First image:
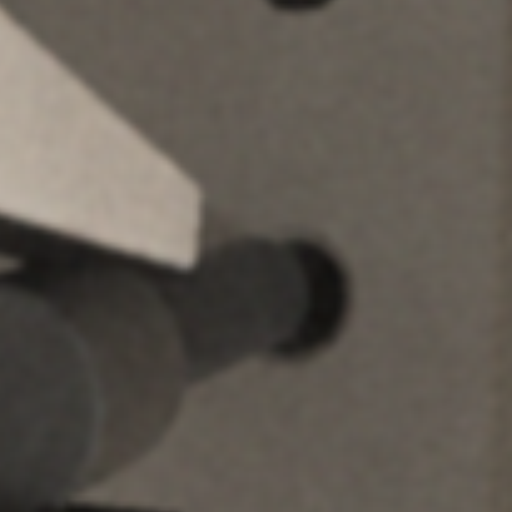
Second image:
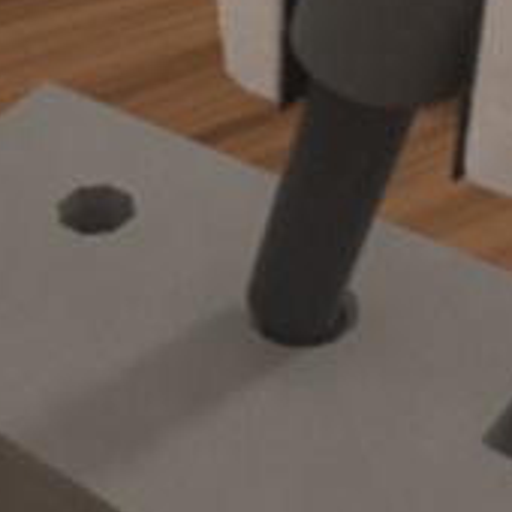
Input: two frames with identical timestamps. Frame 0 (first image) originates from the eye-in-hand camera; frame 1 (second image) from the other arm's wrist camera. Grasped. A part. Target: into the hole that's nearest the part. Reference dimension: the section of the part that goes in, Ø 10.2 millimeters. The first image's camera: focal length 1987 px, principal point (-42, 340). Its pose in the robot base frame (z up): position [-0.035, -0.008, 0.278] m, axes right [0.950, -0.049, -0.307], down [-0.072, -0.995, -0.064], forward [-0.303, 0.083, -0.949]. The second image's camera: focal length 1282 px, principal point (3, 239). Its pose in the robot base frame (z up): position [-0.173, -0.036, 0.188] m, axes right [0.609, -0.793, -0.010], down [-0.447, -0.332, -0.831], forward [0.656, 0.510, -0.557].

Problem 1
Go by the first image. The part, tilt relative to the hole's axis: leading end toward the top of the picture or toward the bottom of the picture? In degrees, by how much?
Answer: 13° up
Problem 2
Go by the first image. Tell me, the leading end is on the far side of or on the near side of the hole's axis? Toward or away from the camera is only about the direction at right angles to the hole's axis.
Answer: Far side
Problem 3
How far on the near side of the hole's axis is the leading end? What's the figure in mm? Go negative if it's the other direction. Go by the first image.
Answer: -2.0
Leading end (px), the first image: (252, 292)
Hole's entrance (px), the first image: (285, 295)
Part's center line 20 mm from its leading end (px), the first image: (169, 327)
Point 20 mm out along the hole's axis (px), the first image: (206, 273)
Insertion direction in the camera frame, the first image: [0.46, 0.07, 0.88]
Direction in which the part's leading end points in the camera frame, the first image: [0.46, -0.16, 0.87]
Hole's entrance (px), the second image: (301, 307)
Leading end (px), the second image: (291, 299)
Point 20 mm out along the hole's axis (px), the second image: (305, 168)
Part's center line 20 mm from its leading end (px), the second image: (335, 176)
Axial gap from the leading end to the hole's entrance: 3.0 mm
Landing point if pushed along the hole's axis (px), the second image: (291, 318)
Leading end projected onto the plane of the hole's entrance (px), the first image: (264, 295)
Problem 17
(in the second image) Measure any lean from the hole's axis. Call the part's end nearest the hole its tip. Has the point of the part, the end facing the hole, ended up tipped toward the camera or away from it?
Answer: Away from it
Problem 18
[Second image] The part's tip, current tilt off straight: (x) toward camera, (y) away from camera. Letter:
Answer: y
